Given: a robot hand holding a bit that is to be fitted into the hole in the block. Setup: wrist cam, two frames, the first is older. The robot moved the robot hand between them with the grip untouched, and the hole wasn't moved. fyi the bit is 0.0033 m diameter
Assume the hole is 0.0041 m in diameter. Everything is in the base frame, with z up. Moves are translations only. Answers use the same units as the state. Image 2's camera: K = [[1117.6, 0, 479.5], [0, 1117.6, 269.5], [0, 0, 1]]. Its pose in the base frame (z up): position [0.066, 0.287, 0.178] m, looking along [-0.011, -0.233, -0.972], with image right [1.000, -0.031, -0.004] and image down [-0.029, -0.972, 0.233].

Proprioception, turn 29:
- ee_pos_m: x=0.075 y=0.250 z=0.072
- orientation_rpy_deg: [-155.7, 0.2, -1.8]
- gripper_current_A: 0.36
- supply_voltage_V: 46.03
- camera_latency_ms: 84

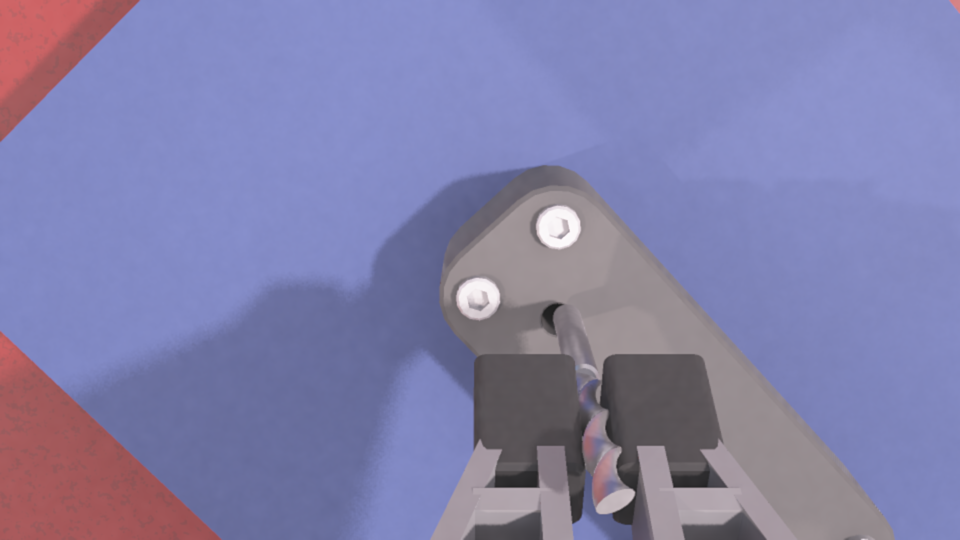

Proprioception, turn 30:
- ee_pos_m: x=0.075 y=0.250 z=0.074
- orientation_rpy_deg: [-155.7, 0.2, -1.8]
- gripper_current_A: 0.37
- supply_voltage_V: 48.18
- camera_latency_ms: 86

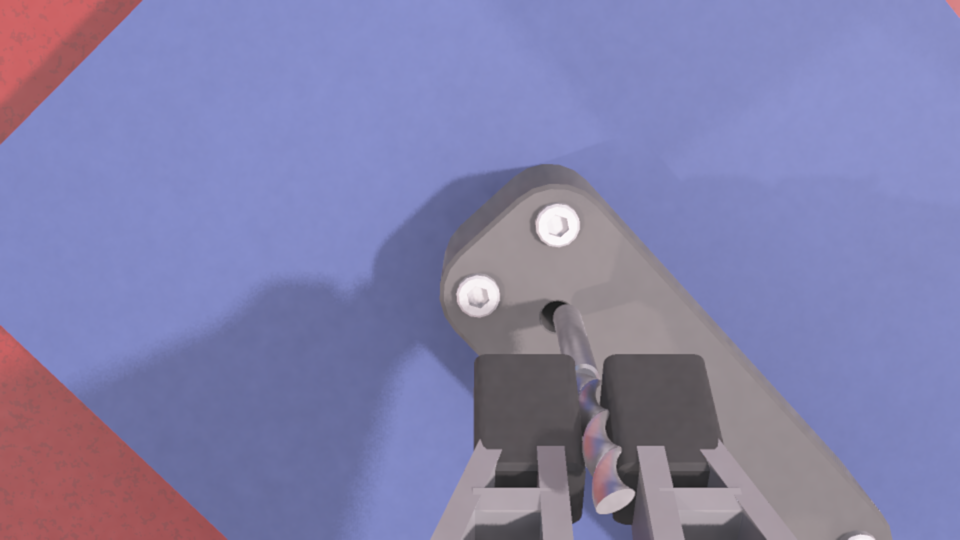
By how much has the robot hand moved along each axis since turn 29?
x=0.000 y=0.000 z=0.002

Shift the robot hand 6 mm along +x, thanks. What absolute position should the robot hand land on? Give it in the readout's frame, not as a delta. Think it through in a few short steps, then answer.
Now at x=0.075 y=0.250 z=0.074
Move by x=0.006 y=0.000 z=0.000
x: 0.075 + 0.006 = 0.081
y: 0.250 + 0.000 = 0.250
z: 0.074 + 0.000 = 0.074
=> x=0.081 y=0.250 z=0.074
